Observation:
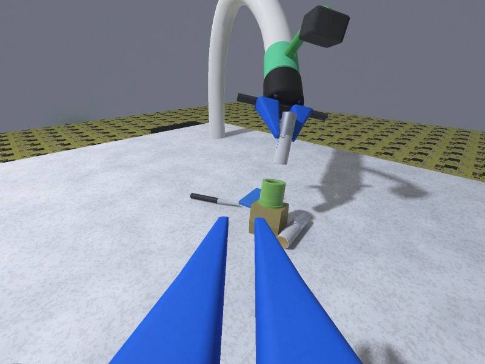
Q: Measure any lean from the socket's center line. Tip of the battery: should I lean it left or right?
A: Right.

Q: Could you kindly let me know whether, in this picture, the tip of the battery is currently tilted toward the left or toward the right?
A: The tip is tilted toward the left.

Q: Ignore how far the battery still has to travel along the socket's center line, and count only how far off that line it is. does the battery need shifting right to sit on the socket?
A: no
